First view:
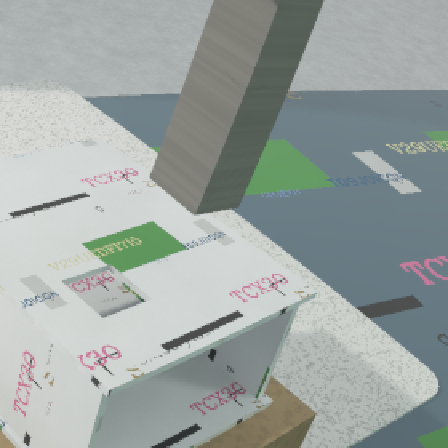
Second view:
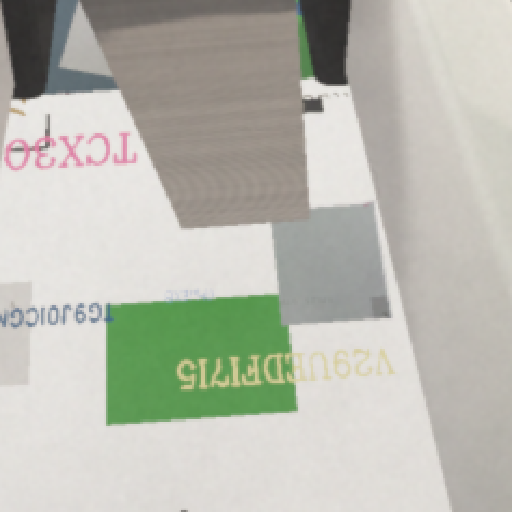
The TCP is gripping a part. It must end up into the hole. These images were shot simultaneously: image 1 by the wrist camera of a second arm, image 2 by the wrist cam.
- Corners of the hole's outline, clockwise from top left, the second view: x=269, y=207, x=374, y=200, x=393, y=318, x=281, y=325
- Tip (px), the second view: x=241, y=160
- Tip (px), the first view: x=193, y=193
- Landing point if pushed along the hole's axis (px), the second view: x=233, y=211
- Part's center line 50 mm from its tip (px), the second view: x=208, y=14
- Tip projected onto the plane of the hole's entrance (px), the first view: x=167, y=292
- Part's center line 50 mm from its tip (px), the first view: x=257, y=32
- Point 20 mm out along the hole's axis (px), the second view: x=343, y=238
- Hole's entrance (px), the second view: x=329, y=260
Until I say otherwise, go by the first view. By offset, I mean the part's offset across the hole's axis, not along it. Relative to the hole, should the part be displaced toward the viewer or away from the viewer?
Toward the viewer
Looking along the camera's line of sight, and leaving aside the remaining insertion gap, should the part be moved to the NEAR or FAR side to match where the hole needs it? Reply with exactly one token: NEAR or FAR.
NEAR
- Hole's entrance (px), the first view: x=106, y=289
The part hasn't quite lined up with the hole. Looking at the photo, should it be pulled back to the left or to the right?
It should be pulled back to the left.
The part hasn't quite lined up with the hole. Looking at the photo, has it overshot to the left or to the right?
It has overshot to the right.
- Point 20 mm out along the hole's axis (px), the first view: x=119, y=234
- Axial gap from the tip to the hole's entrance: 35 mm
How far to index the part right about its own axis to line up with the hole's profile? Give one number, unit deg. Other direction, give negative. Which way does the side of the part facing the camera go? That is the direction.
0.9
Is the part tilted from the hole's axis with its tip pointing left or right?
Left
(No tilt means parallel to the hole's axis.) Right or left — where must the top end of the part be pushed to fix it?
It must be pushed to the left.
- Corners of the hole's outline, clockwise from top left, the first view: x=61, y=280, x=110, y=264, x=152, y=298, x=102, y=318
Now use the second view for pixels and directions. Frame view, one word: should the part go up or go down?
down
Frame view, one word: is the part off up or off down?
up
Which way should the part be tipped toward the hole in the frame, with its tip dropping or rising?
rising
